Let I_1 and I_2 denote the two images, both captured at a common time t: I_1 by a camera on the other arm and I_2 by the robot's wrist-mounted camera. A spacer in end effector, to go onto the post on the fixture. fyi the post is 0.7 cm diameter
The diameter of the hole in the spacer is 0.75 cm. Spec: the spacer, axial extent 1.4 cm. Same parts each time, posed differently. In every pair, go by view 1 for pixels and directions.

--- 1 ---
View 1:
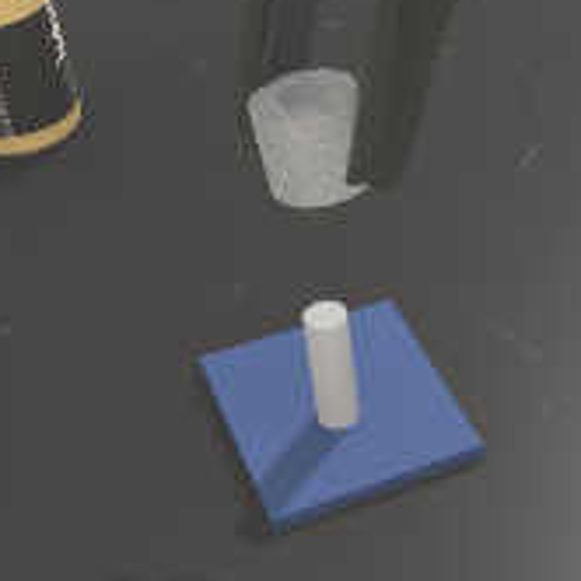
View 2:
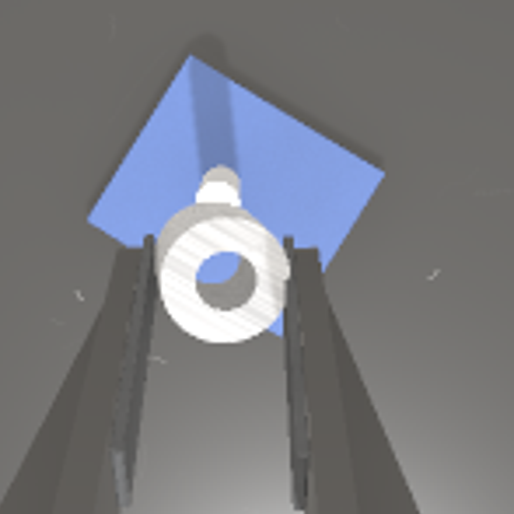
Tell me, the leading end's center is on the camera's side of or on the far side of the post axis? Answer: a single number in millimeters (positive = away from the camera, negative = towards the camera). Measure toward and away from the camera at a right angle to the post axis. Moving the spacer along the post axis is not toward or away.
3
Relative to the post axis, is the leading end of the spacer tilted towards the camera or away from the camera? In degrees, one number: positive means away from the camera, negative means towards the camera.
-6
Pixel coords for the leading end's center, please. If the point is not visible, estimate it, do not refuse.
(324, 180)
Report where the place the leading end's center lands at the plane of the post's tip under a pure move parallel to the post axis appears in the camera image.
(340, 301)
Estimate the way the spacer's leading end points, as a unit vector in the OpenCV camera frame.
[0.13, 0.80, 0.59]

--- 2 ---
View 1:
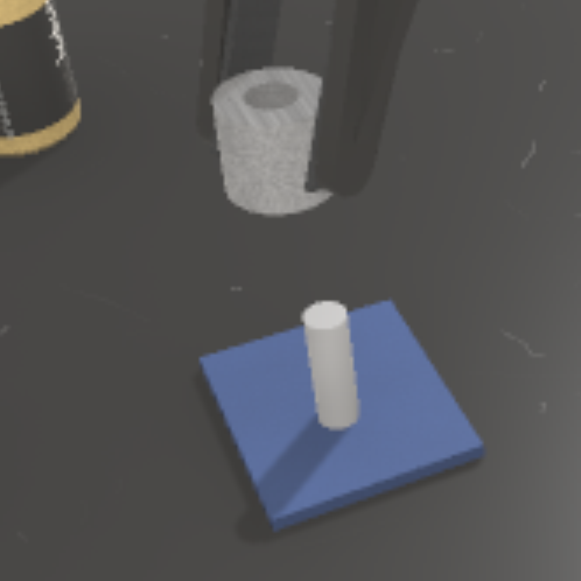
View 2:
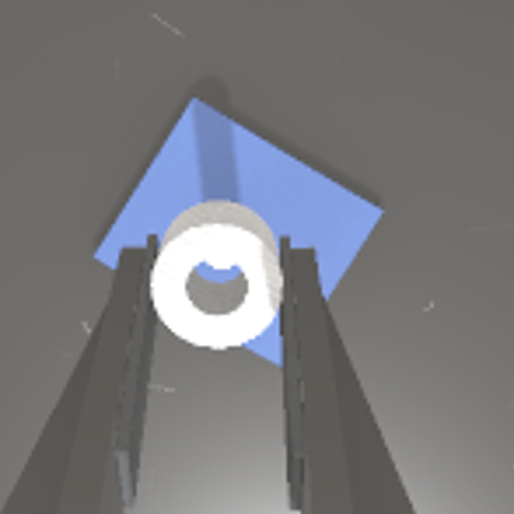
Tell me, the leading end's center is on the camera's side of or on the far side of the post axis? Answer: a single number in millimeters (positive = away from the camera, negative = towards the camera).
-4
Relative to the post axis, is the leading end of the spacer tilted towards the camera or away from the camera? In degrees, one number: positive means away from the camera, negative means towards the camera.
-2
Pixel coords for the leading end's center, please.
(282, 184)
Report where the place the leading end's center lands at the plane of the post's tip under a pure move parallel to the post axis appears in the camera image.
(304, 333)
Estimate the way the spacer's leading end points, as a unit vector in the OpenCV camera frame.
[-0.02, 0.78, 0.62]

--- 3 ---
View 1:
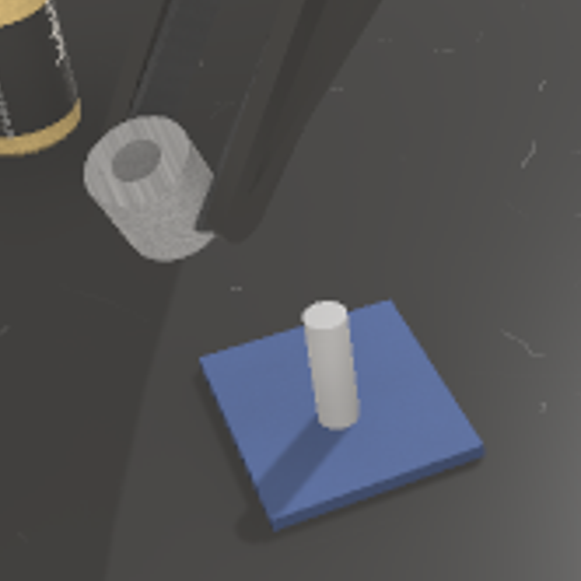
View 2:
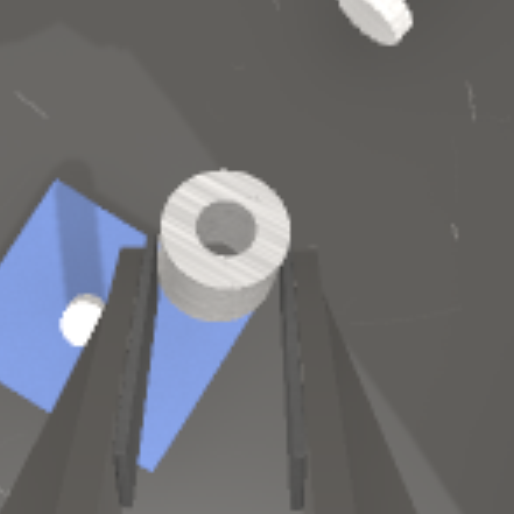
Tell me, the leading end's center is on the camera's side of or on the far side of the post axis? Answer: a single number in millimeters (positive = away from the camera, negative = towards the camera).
7
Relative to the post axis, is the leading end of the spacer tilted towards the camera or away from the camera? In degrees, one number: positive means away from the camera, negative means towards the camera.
15
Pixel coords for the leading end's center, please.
(178, 217)
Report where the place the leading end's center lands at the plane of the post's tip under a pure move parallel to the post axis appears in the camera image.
(198, 309)
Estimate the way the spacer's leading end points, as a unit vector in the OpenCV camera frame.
[0.19, 0.50, 0.84]

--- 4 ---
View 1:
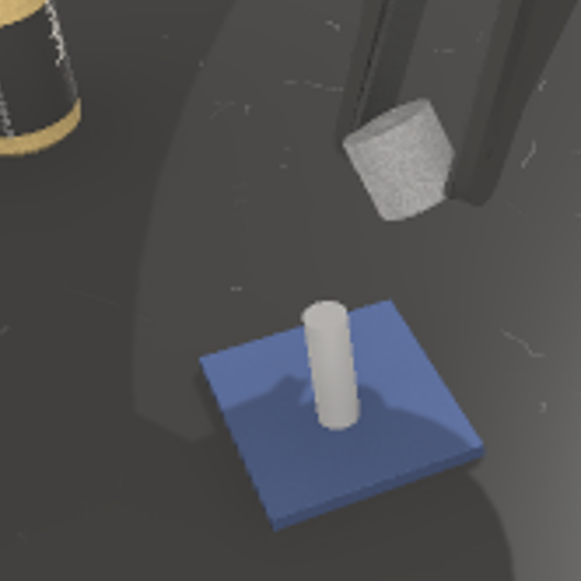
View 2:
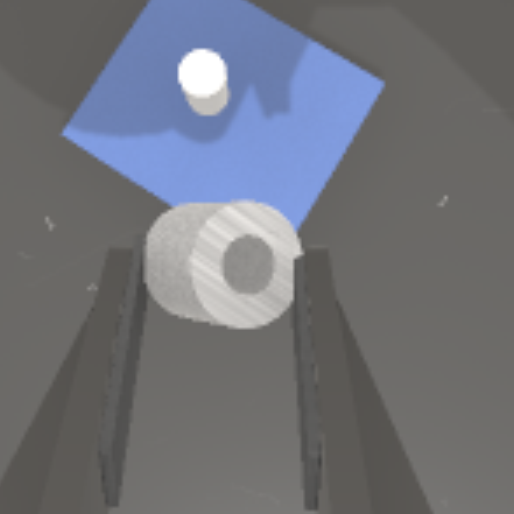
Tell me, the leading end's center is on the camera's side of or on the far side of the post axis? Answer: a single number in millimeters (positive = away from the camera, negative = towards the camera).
20
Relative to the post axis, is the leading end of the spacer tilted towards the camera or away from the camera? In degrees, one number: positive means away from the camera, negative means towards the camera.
-21
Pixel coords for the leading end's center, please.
(424, 197)
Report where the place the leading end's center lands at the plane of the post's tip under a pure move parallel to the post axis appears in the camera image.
(427, 229)
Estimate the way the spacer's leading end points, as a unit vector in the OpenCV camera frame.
[0.42, 0.84, 0.35]

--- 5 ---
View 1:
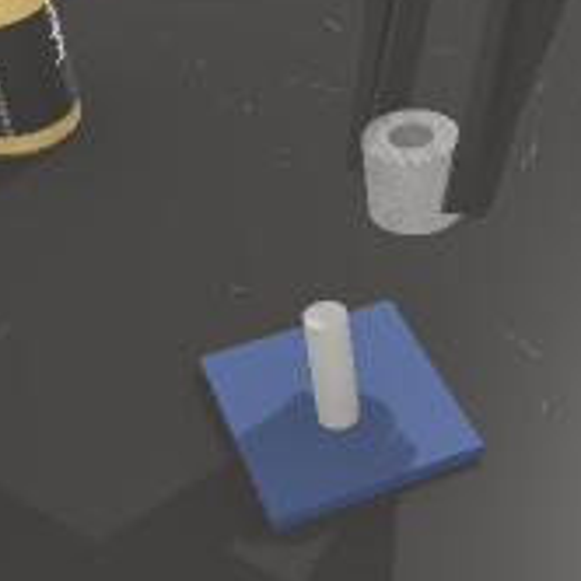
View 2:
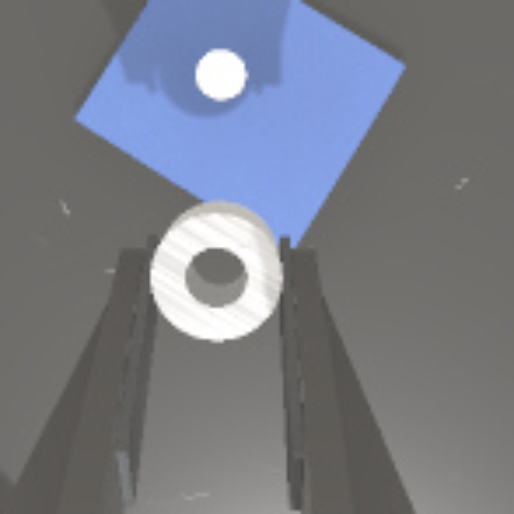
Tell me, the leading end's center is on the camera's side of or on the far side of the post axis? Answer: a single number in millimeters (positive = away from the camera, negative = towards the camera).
19
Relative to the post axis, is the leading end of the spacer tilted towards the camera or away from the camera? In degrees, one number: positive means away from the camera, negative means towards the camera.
0
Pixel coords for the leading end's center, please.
(416, 208)
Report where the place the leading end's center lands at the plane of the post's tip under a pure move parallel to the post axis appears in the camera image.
(418, 234)
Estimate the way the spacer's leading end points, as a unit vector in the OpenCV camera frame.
[0.00, 0.76, 0.65]

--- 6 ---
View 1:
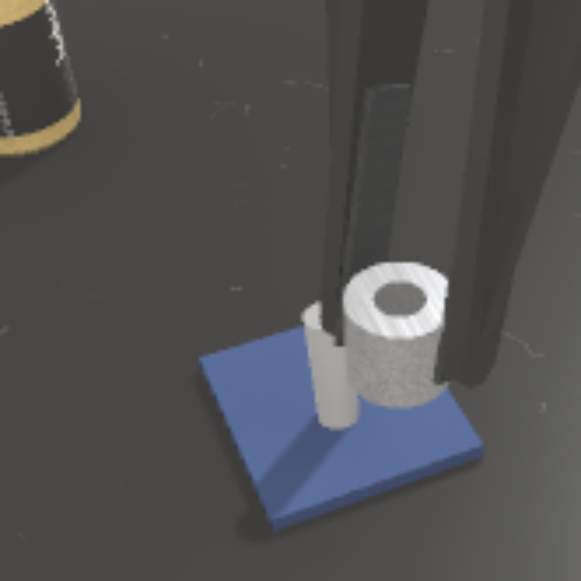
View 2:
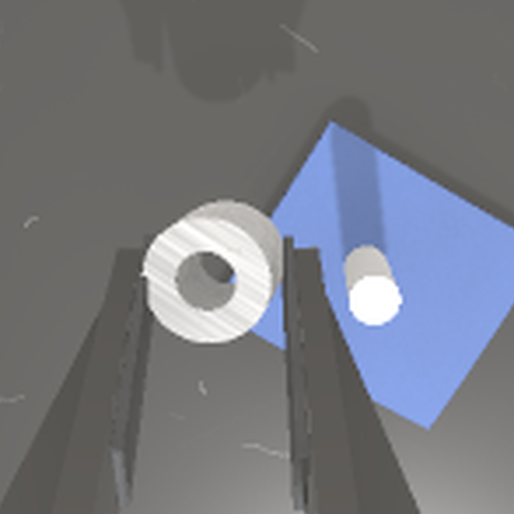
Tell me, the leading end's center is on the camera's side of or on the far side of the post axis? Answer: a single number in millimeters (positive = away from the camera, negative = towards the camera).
-18
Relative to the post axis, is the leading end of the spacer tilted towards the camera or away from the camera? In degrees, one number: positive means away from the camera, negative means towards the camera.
3
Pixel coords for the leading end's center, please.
(399, 370)
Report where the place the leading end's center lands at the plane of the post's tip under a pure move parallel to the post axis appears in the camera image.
(400, 386)
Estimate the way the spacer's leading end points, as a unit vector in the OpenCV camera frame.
[-0.08, 0.73, 0.68]
